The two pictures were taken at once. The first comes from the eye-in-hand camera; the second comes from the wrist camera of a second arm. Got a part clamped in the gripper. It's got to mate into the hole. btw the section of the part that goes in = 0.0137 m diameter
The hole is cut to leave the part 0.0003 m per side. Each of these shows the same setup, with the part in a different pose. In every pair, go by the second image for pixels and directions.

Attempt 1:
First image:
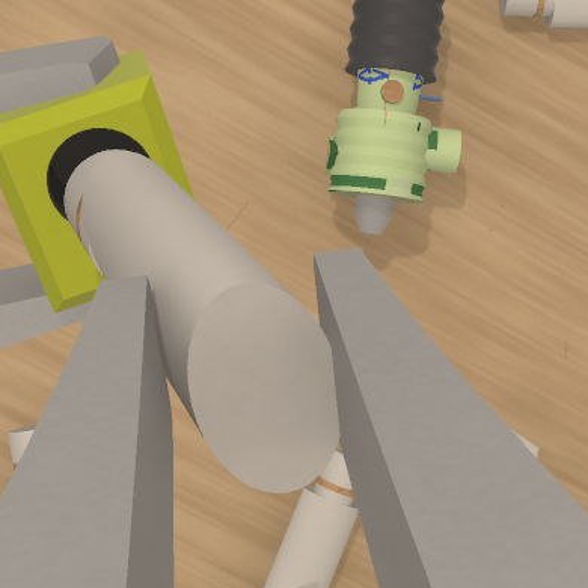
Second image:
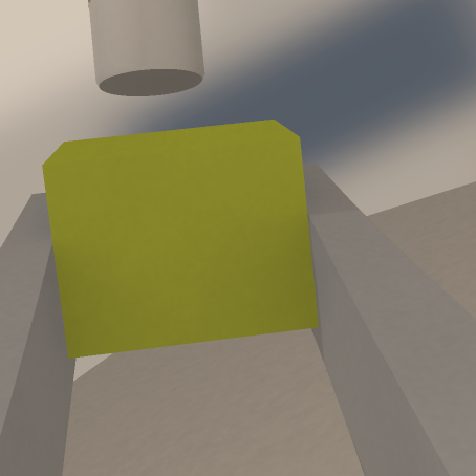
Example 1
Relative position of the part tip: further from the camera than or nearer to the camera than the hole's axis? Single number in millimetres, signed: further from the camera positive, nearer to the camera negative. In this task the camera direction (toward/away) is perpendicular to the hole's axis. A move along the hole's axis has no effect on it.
1
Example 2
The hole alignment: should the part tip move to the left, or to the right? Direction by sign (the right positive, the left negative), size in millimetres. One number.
-1
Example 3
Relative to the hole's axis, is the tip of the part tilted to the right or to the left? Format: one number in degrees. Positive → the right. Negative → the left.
-2
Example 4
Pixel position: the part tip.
(151, 83)
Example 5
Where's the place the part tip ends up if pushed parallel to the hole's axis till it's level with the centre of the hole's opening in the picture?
(157, 135)

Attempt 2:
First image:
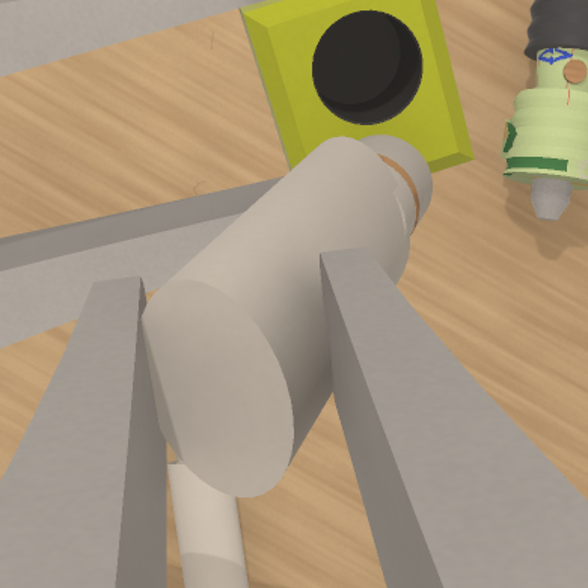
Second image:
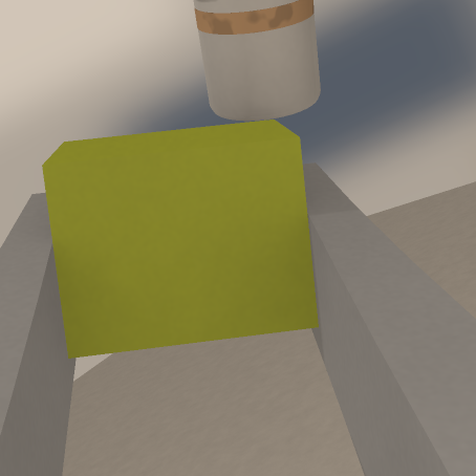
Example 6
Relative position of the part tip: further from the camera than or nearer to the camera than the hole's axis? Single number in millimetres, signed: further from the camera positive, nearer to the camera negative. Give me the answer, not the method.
-2
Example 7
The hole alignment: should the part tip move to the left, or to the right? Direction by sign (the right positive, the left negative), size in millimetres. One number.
-15
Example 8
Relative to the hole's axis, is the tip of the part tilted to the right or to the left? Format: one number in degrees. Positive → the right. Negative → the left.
3
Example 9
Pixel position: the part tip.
(265, 101)
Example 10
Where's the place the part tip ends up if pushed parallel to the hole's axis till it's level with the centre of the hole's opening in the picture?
(267, 122)

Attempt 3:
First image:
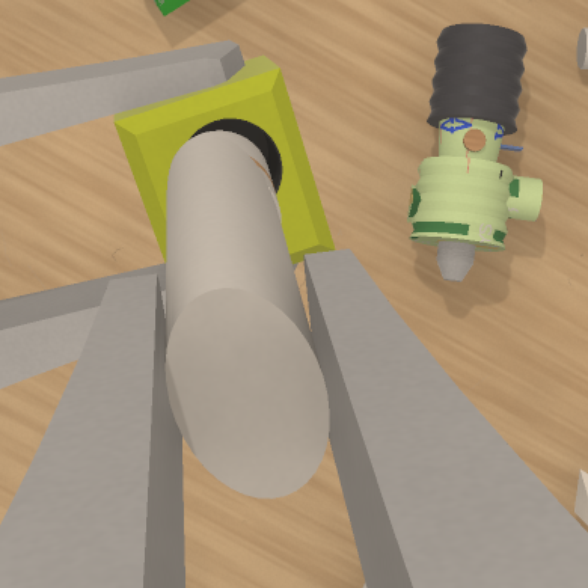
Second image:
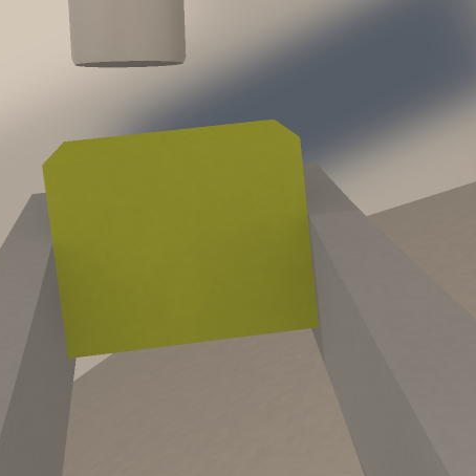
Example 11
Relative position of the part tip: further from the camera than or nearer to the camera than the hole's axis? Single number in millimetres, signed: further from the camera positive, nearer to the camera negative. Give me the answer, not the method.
-2
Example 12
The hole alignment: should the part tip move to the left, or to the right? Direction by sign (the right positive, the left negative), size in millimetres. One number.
1
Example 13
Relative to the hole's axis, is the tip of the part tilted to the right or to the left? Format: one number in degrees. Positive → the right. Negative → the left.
-4
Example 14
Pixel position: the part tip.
(129, 64)
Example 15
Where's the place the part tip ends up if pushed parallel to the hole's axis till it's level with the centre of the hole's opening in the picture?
(138, 136)

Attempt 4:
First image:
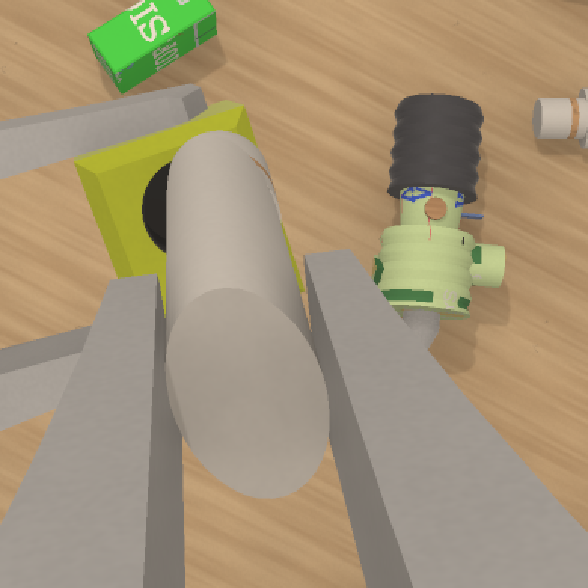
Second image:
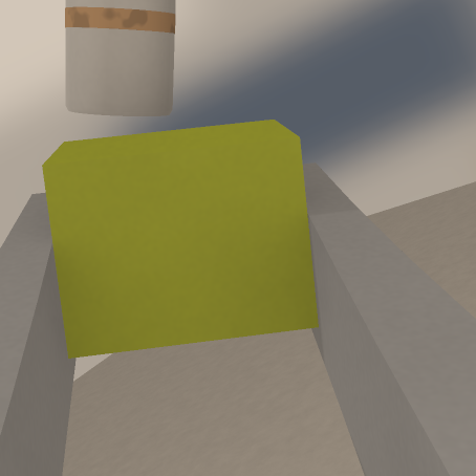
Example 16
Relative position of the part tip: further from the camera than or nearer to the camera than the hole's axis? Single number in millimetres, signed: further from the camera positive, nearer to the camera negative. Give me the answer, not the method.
4
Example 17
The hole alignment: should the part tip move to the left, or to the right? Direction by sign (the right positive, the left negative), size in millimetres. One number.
3
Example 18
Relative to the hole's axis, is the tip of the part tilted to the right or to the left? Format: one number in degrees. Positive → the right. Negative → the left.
-8
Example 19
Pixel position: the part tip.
(119, 112)
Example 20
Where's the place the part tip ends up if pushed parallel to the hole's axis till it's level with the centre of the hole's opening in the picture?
(122, 140)

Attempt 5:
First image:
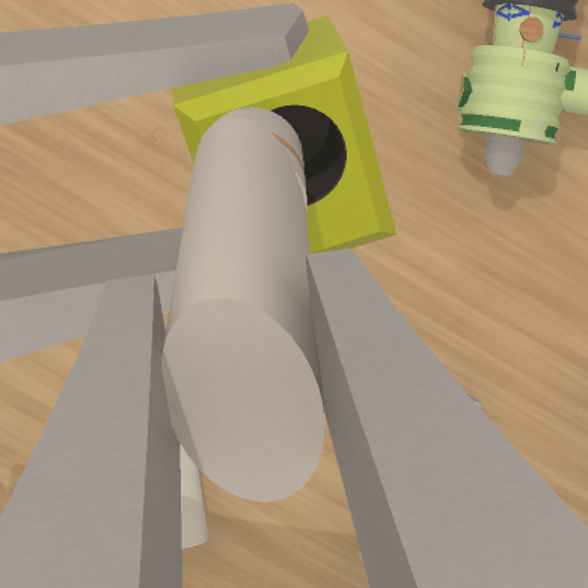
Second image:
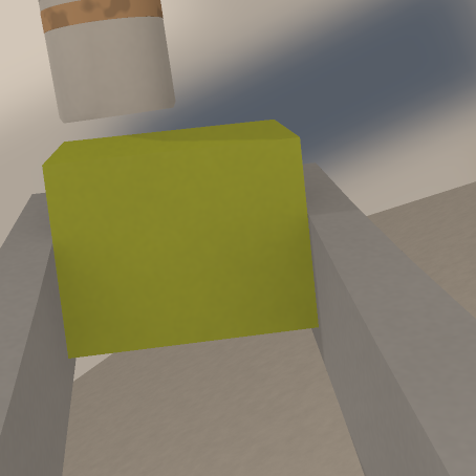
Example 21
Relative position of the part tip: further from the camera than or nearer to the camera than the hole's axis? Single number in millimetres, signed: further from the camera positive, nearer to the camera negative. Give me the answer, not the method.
-5
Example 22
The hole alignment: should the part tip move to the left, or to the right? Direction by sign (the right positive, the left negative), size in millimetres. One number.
3
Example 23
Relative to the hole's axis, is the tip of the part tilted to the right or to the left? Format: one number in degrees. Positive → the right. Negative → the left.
2
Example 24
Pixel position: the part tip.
(118, 115)
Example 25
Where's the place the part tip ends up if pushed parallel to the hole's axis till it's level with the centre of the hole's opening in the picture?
(121, 137)

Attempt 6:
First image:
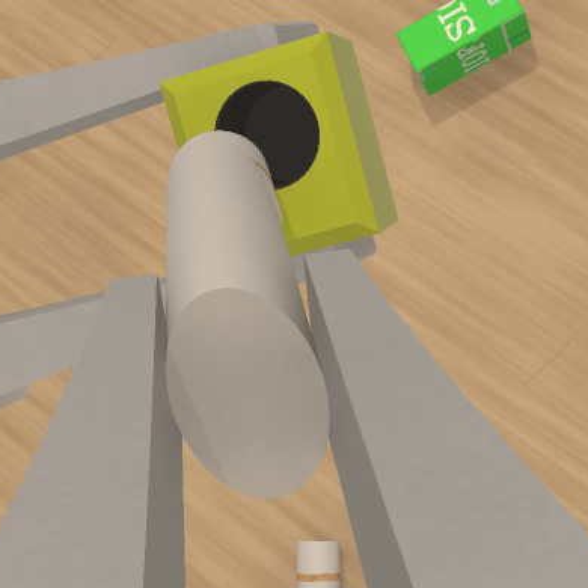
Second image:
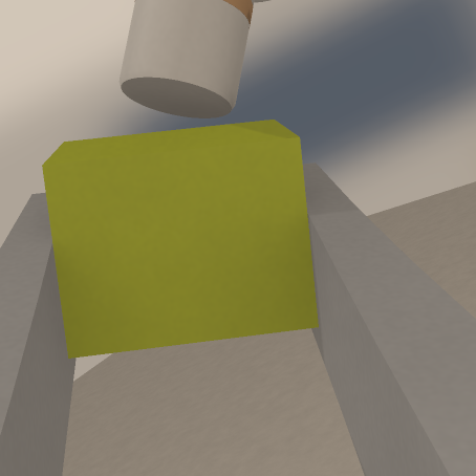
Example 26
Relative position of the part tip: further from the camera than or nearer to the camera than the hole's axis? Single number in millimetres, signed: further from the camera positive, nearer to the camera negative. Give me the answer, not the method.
-7
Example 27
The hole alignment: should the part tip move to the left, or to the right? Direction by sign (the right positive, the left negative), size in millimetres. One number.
-4
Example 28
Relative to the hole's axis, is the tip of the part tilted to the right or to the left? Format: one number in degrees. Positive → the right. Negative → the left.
-17
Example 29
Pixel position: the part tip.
(176, 99)
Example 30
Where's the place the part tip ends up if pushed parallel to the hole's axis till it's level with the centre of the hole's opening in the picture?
(180, 130)
